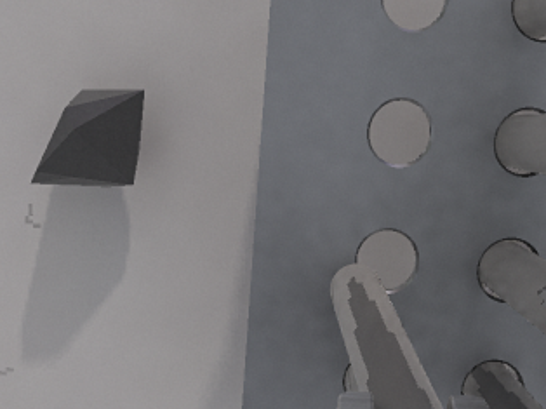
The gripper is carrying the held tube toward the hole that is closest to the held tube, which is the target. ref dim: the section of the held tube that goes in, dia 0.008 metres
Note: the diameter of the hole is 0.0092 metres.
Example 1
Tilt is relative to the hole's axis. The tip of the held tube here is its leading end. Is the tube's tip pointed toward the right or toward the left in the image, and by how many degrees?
Toward the left, 2.4°
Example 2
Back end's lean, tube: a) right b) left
a
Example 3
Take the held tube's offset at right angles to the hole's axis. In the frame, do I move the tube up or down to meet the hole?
up
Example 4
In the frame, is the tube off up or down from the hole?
down
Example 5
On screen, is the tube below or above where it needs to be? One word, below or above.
below
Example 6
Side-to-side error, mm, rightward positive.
-4.8 mm
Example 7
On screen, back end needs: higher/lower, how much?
Higher, 6.1°
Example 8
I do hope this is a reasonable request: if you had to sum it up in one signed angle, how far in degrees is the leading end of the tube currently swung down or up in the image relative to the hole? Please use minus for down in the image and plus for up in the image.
+6.1°
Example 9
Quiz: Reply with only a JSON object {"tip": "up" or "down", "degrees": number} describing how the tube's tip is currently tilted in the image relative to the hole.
{"tip": "up", "degrees": 6.1}
